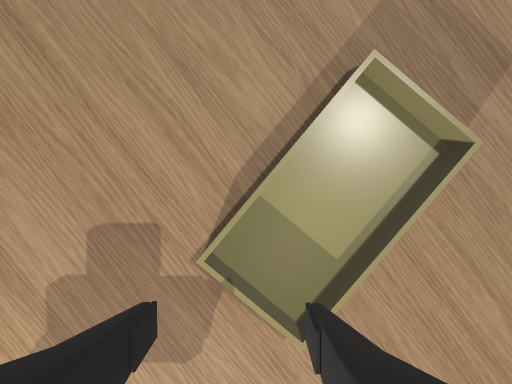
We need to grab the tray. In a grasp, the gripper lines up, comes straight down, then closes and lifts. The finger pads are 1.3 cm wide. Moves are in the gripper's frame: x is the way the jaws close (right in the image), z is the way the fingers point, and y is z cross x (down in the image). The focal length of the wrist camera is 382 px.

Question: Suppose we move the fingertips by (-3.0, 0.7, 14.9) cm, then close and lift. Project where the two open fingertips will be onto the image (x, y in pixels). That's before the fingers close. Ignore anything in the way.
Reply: (171, 252) and (241, 253)

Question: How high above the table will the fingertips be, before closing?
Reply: 1.5 cm

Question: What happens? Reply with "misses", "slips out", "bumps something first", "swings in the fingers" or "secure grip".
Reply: secure grip

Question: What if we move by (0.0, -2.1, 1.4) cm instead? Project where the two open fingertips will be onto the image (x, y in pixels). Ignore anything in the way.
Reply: (166, 253) and (301, 253)

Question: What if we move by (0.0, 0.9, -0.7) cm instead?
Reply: (152, 354) and (307, 355)

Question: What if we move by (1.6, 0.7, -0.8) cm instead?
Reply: (199, 350) and (356, 352)

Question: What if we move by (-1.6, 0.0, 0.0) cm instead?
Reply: (113, 318) and (260, 319)

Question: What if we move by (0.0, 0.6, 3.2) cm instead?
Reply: (177, 306) and (296, 307)

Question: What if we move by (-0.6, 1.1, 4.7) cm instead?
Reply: (171, 305) and (280, 306)

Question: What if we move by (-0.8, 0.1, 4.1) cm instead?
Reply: (163, 288) and (276, 289)

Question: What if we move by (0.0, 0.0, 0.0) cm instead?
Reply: (157, 319) and (305, 320)
